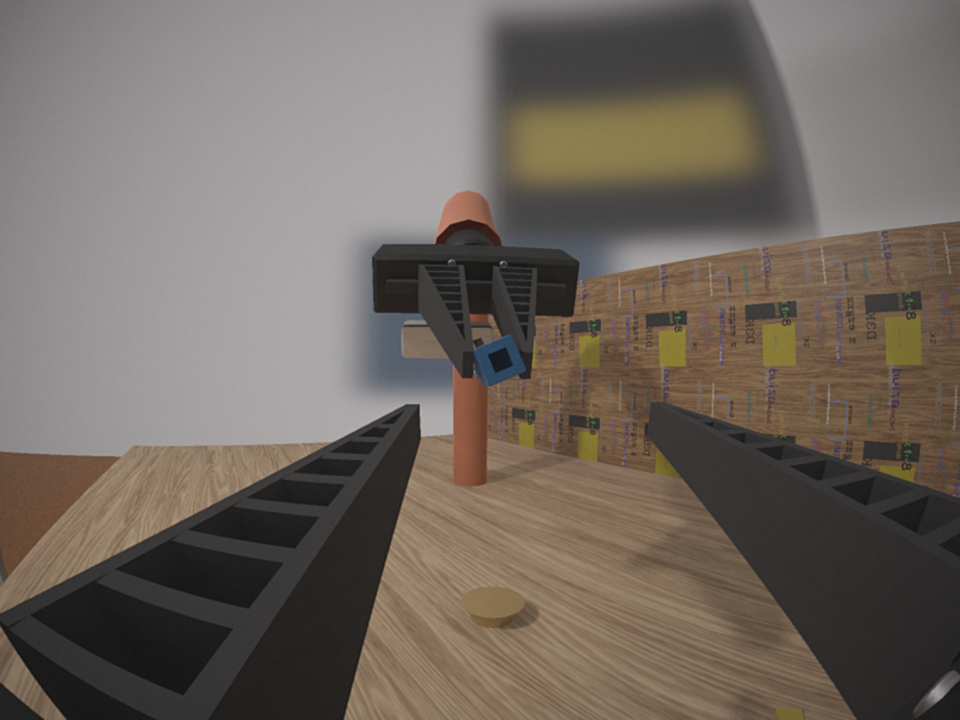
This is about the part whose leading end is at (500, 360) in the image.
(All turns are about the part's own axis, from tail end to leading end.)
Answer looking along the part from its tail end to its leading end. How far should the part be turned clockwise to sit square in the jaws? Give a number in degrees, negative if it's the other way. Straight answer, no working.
-23.0

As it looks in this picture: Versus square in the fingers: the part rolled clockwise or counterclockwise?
Counterclockwise
